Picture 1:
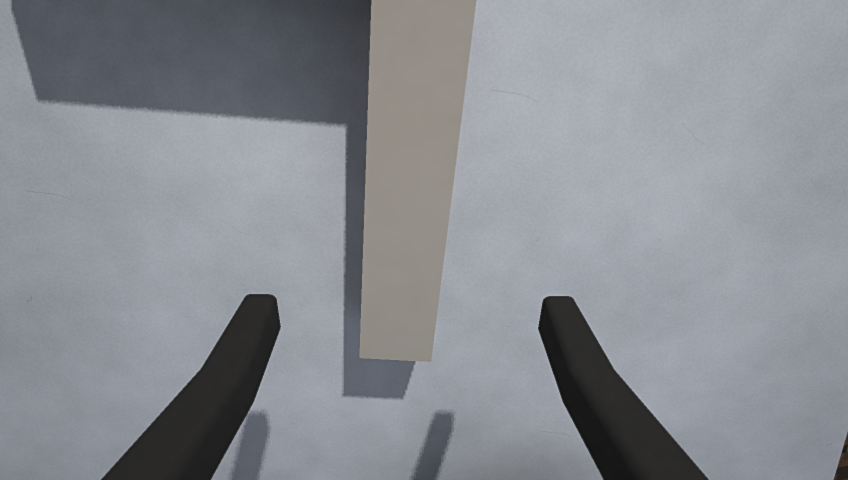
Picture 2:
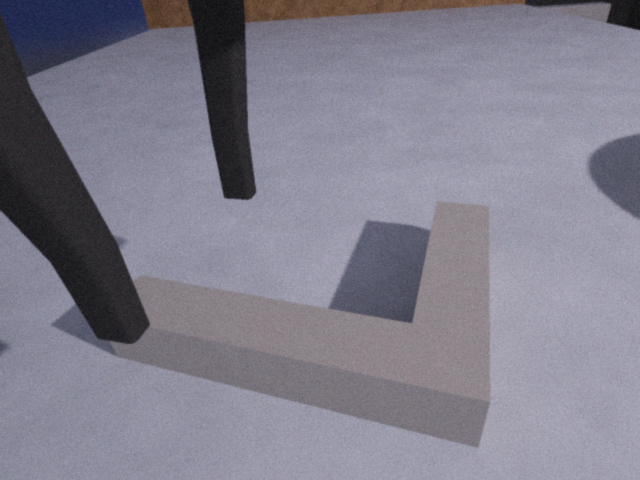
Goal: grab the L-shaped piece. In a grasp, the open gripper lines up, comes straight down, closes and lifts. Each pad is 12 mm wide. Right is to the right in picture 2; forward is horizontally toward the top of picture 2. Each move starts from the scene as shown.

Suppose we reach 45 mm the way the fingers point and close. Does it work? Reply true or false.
true

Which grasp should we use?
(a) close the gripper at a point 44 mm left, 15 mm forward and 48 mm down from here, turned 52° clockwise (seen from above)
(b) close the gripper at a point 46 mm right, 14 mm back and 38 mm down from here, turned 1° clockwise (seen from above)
(b)

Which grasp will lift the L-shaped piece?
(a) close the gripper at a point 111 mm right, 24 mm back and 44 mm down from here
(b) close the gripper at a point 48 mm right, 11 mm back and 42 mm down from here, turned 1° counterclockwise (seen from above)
(b)

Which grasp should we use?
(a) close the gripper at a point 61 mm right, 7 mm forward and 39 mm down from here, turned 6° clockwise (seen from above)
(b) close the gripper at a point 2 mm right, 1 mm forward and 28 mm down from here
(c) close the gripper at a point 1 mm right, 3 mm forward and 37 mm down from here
(c)

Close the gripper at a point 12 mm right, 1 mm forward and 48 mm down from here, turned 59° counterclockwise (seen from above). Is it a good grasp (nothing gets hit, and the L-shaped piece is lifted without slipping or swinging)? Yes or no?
No

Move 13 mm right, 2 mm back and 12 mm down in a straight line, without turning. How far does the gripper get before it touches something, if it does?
All the way
